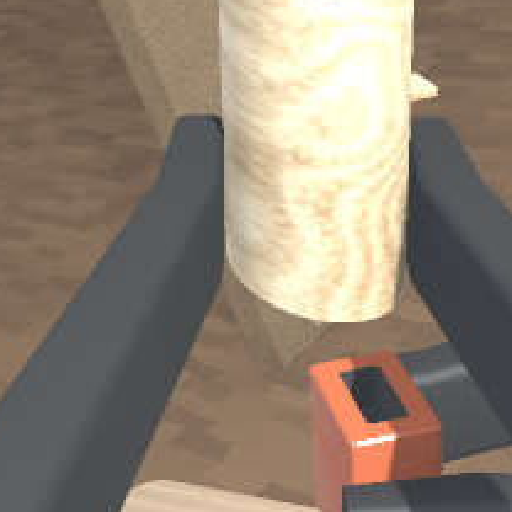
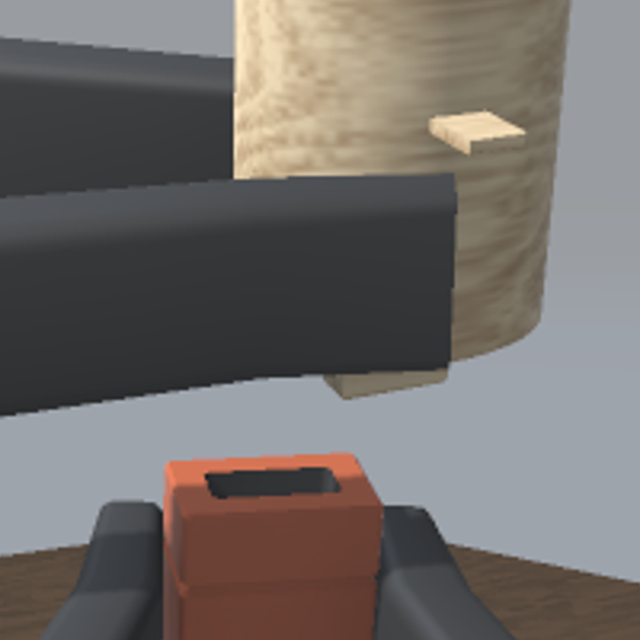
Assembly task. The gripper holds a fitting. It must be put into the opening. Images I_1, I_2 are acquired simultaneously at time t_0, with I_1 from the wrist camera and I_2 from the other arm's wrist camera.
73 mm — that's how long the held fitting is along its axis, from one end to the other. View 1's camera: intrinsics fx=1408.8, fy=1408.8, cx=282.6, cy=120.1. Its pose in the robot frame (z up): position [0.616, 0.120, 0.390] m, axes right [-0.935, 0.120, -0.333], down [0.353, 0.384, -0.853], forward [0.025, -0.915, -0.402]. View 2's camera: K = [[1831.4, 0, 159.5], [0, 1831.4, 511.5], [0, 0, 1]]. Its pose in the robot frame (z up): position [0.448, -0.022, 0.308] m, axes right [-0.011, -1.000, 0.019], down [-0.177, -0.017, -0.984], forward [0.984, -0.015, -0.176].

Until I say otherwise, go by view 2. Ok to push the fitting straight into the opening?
Not yet. Swing the fitting's back end 2 degrees to the far side, pivoting on its leading end. Turn it 12 degrees clockwise, as seen from its back end. Shift the fitting 10.2 mm left and 7.3 mm to the near side. Then push it straight in.
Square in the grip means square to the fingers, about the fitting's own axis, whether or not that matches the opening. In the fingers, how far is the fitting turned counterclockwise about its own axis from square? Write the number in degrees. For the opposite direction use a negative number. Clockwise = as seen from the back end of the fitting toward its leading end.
+26
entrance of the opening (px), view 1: (373, 393)
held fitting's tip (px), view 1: (313, 303)
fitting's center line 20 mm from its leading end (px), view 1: (313, 172)
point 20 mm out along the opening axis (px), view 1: (369, 260)
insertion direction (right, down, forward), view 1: [0.05, 0.92, 0.39]
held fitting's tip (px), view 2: (385, 382)
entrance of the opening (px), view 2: (272, 482)
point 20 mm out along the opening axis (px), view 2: (283, 286)
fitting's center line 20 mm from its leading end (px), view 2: (395, 185)
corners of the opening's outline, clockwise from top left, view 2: (202, 472), (329, 466), (343, 492), (212, 499)
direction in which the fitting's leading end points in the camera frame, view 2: [0.01, 0.88, 0.48]
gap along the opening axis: 8.1 mm
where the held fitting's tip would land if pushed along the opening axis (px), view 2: (378, 457)
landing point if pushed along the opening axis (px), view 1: (315, 354)
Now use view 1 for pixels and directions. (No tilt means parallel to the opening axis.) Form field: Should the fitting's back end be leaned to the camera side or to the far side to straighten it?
The back end should be leaned 2° to the far side.
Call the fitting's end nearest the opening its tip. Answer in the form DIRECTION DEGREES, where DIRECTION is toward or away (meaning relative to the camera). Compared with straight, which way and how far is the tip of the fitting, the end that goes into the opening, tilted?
away 2
